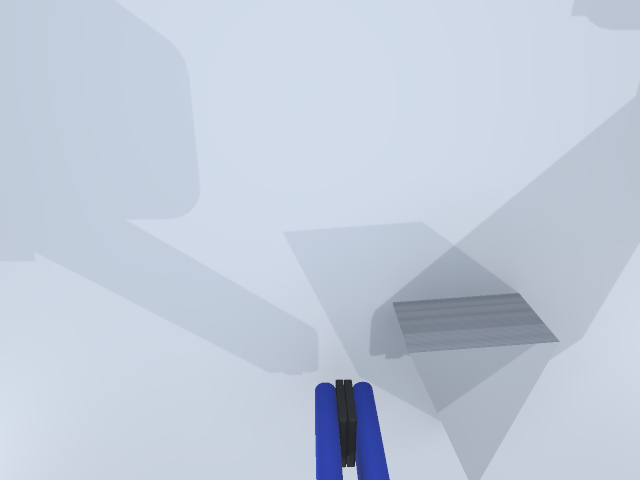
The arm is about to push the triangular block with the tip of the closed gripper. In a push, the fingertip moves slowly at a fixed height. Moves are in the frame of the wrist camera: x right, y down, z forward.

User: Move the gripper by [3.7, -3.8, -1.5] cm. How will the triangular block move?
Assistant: It slides, and turns clockwise by about 55° (seen from above).

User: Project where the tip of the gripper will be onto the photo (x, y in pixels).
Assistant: [483, 280]
